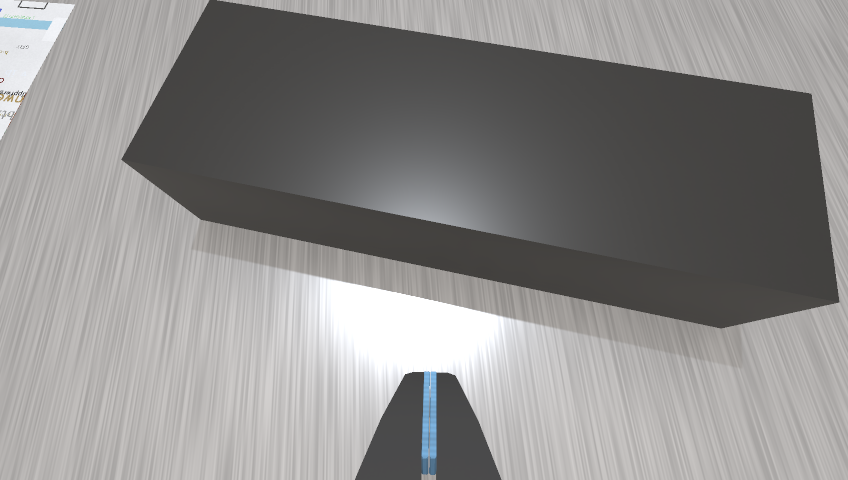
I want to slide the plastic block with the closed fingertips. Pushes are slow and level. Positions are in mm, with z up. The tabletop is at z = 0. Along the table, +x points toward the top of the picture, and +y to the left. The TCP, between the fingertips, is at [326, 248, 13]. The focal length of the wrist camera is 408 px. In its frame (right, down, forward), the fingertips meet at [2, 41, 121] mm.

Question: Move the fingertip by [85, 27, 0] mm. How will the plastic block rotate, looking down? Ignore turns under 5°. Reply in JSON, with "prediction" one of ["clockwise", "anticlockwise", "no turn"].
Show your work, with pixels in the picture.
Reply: The push goes from [430, 379] to [356, 136].
In the picture, it goes mostly up.
The center of mass is at [466, 164]. Projected to the push's height, it's at [464, 177].
The push's line passes left of the center of mass.
Pushing up, left of the center of mass, turns it clockwise.
Answer: {"prediction": "clockwise"}

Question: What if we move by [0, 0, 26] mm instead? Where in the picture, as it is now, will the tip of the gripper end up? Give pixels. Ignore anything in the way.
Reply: [430, 376]
